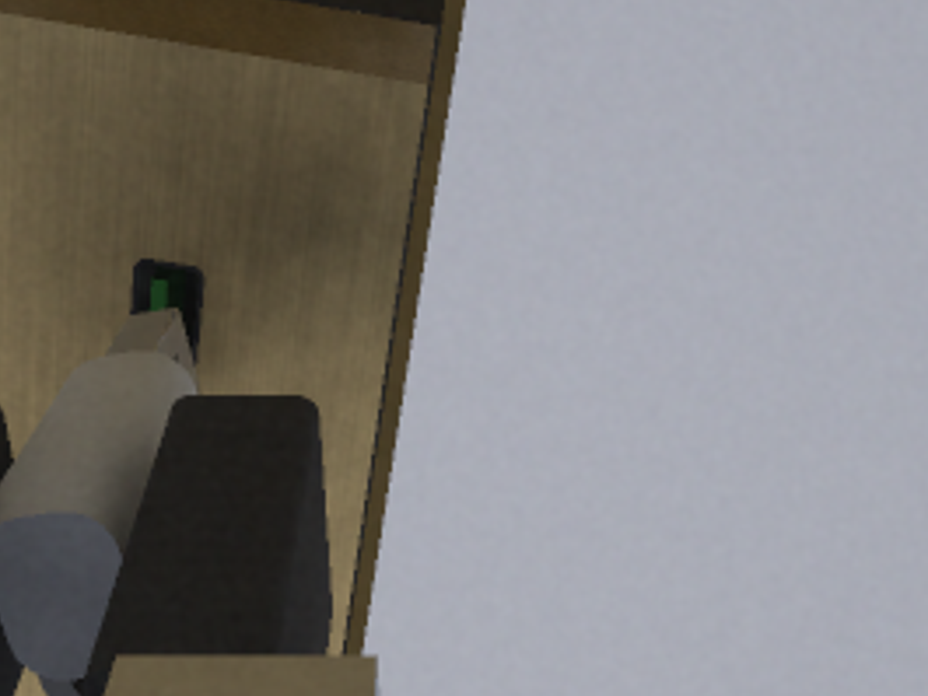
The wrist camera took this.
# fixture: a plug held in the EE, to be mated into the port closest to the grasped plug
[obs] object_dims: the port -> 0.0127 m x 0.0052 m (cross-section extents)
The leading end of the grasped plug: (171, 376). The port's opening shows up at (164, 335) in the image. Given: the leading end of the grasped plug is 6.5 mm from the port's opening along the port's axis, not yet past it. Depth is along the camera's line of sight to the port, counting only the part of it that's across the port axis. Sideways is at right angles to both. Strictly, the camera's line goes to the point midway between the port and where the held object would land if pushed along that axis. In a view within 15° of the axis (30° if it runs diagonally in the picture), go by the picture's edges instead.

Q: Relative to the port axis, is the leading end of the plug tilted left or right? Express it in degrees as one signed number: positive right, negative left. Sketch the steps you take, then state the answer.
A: Leading end at (171, 376)
30 mm back along its center line: (89, 544)
If it were straight, that would be at (89, 544)
The difference has a component of 0.0 px left
At about 15.24 px/mm, that's 0.0 / 15.24 = 0.0 mm
Its back end leans asin(0.0 / 30) = 0° that way
=> 0

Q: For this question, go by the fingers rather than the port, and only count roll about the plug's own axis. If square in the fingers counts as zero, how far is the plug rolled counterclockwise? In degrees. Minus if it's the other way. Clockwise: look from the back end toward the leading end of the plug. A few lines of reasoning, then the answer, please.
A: Across its leading end, its midline runs from (145, 380) to (197, 372)
Square in the fingers, that would run from (145, 376) to (198, 376)
So it's rolled about 10° counterclockwise
=> 10

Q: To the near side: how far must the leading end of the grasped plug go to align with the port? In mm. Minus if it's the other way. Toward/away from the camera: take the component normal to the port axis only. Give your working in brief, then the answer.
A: Leading end at (171, 376), port at (164, 335)
Gap along the axis ≈ 6.5 mm
Pushed straight in, it lands at (184, 348)
Its miss has a component of 2.7 px to the far side
Scale that way ≈ 10.33 px/mm
Offset = 2.7 / 10.33 = 0.3 mm
=> 0.3

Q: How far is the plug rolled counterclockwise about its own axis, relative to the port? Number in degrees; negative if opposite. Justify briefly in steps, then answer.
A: Across its leading end, its midline runs from (145, 380) to (197, 372)
Matched to the port, that would run from (145, 372) to (197, 380)
So it's rolled about 19° counterclockwise
=> 19

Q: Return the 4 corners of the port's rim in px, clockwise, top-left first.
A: (139, 262), (199, 272), (187, 404), (129, 396)

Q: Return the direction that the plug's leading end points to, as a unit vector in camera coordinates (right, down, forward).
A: [0.00, -0.43, 0.90]

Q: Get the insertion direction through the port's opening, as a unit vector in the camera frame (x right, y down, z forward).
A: [0.00, -0.43, 0.90]

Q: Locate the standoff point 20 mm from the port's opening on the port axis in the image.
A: (115, 427)

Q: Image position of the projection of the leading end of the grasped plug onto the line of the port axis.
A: (149, 362)
